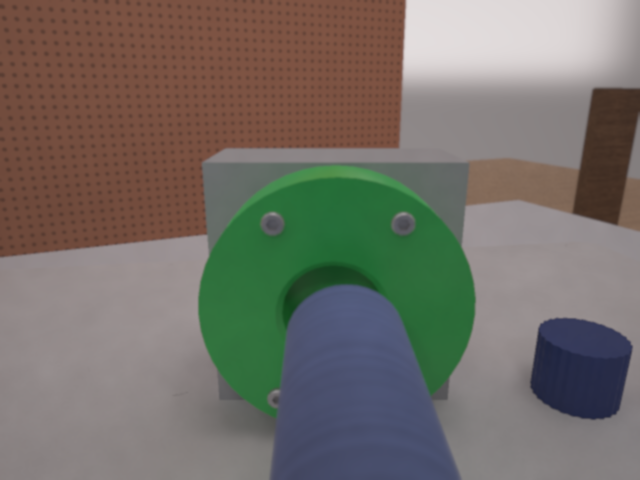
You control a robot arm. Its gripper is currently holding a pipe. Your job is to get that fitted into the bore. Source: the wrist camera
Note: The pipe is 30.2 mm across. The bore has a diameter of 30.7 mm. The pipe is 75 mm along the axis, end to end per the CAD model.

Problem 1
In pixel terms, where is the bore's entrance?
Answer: (333, 315)

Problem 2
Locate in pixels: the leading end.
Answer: (345, 339)

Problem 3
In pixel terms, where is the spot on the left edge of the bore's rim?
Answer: (281, 319)

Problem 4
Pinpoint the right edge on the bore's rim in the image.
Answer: (384, 312)

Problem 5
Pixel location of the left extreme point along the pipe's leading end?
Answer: (286, 344)

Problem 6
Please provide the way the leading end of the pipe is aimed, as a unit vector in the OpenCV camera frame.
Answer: [-0.01, -0.30, 0.95]

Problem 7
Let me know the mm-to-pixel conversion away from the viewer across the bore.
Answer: 3.0

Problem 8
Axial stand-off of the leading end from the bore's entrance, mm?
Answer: 19.8 mm

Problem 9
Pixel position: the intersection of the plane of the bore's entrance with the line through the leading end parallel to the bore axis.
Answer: (341, 306)

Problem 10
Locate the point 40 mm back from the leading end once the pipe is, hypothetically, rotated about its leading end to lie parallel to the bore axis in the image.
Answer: (356, 452)

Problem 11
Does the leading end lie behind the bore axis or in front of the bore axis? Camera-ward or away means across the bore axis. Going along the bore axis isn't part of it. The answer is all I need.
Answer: In front

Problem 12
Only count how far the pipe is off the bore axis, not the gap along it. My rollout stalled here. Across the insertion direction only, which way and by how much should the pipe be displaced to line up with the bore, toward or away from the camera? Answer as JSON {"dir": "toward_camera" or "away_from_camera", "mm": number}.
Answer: {"dir": "away_from_camera", "mm": 3.0}

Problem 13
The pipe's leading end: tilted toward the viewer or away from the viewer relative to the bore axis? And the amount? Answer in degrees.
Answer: Toward, 0.2°
